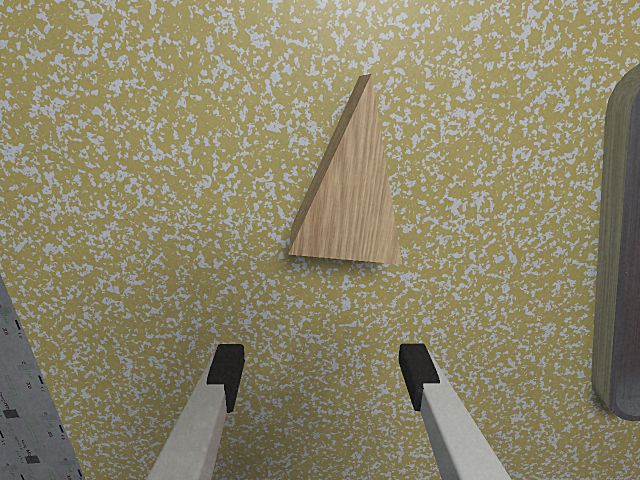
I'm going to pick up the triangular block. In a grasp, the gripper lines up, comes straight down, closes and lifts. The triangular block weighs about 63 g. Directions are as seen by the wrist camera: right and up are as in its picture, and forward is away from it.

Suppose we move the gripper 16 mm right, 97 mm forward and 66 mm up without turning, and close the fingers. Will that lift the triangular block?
Yes

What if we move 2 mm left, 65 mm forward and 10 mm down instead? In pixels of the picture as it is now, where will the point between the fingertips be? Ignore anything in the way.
(317, 335)

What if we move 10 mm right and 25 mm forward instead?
(348, 334)

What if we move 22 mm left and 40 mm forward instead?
(266, 325)
